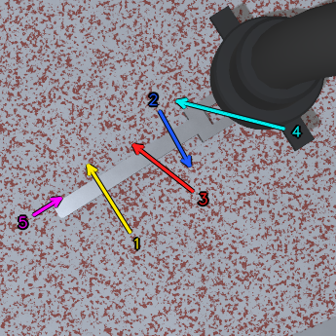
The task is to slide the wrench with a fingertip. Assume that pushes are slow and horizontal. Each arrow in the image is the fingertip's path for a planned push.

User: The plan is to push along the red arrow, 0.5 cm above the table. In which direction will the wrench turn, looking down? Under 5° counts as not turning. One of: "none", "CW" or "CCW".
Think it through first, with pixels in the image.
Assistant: The push goes from [192, 191] to [134, 145].
In the image, it goes mostly left.
The center of mass is at [149, 154].
The push's line passes through the center of mass.
Pushing left, through the center of mass, slides it with almost no turn.
Answer: none
